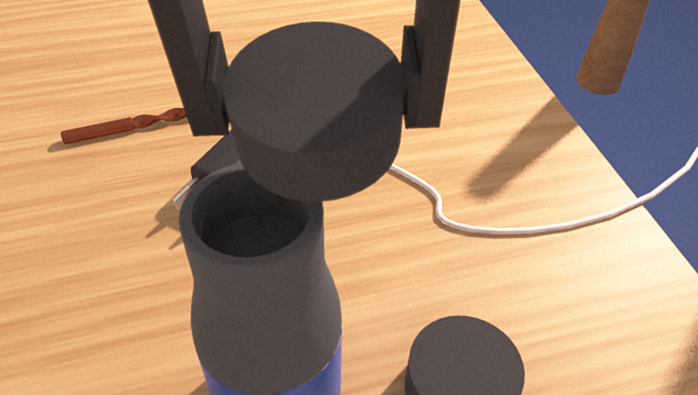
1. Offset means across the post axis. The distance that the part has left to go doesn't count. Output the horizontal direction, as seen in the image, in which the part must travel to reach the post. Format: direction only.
left
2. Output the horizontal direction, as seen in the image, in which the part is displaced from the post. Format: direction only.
right
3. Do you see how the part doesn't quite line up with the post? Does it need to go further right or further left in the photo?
It needs to go further left.
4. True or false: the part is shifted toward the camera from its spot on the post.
False
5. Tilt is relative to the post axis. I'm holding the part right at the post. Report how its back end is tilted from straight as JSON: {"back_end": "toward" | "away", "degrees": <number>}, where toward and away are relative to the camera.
{"back_end": "toward", "degrees": 7.7}
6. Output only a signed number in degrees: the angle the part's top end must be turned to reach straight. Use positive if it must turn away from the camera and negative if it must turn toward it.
7.7
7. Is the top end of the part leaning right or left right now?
Left
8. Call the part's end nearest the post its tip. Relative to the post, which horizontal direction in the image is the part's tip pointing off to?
Right
